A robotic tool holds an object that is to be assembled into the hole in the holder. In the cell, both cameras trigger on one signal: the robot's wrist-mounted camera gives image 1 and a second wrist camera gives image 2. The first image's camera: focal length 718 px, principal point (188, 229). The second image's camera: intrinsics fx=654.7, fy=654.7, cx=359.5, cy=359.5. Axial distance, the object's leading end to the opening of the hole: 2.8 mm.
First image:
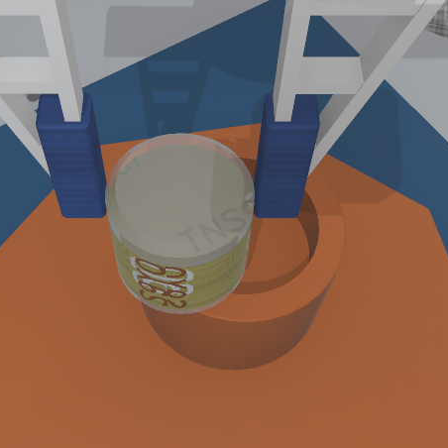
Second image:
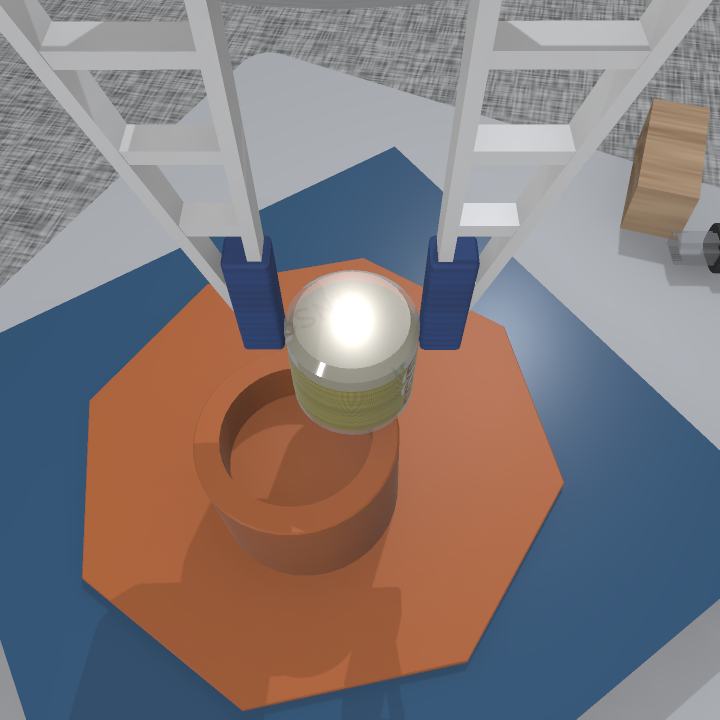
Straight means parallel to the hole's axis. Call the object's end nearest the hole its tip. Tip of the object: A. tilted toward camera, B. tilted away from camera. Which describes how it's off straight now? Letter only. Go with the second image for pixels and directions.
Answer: B
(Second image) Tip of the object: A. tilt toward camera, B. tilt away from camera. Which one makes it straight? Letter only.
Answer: A
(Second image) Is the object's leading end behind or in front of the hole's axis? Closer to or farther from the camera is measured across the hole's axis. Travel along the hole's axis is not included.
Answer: Behind
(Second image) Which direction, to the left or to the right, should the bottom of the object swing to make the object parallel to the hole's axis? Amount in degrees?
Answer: 1° right
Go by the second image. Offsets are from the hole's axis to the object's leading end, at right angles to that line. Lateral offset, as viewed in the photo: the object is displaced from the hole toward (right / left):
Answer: Right
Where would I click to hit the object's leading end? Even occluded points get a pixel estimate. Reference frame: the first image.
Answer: (181, 259)
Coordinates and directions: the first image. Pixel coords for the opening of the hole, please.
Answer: (240, 222)
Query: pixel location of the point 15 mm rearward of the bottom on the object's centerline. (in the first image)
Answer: (180, 221)
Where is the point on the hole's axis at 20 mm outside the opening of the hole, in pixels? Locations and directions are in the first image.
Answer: (249, 172)
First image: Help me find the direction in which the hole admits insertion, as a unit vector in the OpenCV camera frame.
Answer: [-0.03, 0.49, 0.87]
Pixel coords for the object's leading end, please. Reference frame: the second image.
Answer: (353, 384)
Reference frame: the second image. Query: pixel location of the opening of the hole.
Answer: (296, 432)
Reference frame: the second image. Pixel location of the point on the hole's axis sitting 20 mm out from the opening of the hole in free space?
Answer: (284, 388)
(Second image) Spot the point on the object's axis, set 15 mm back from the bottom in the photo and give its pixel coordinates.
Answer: (352, 350)
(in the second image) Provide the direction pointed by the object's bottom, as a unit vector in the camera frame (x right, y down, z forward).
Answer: [0.00, 0.52, 0.86]
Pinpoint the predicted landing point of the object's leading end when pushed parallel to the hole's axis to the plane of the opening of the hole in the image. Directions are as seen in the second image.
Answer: (354, 390)
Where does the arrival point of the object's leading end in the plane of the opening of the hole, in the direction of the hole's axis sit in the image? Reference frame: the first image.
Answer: (181, 264)
